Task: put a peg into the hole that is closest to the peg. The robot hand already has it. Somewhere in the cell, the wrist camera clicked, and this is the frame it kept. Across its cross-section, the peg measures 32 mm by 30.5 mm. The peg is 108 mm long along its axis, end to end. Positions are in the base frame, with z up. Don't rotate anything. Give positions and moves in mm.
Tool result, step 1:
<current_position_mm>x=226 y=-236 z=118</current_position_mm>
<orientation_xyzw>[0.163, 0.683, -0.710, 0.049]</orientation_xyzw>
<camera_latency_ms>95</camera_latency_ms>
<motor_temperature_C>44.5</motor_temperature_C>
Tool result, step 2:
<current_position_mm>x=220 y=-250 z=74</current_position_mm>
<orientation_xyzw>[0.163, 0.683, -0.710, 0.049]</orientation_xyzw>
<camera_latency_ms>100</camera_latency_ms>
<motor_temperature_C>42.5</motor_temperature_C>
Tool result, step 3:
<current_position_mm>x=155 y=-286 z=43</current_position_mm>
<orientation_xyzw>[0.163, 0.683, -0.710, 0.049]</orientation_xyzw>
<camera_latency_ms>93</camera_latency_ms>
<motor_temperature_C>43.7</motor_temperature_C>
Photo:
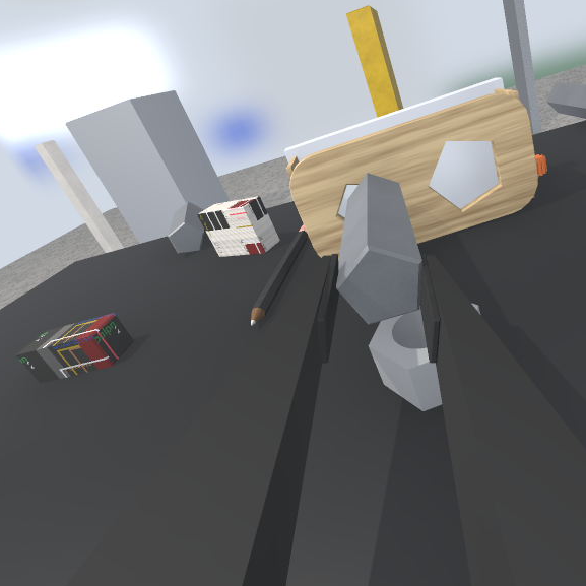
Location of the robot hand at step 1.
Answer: x=226 y=-236 z=118
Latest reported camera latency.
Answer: 93 ms
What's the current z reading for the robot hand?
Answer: 43
